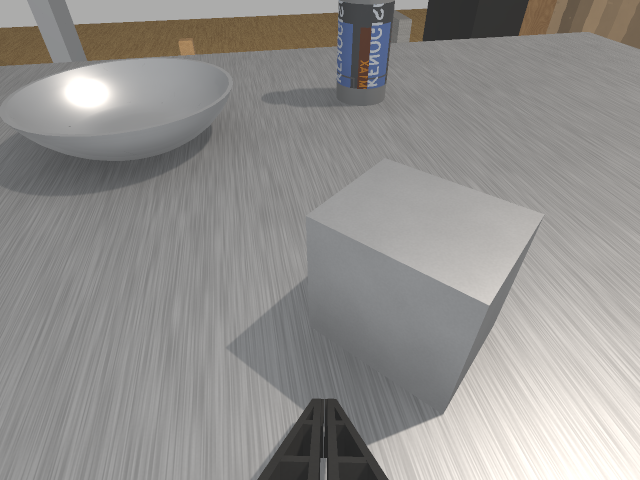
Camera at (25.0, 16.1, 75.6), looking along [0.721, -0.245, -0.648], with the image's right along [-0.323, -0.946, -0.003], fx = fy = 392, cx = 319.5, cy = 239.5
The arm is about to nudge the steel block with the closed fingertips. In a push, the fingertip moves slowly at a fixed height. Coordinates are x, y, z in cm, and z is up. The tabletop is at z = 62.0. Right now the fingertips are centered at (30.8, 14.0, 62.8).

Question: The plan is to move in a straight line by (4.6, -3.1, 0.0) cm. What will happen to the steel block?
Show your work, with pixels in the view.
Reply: The push goes from (324, 412) to (356, 292).
In the view, it goes mostly up.
The center of mass is at (412, 277). Projected to the push's height, it's at (404, 312).
The push's line passes left of the center of mass.
Pushing up, left of the center of mass, turns it clockwise.
Answer: It slides, and turns clockwise by about 35° (seen from above).

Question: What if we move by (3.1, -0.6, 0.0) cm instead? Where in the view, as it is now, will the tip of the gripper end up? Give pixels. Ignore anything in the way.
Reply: (313, 334)
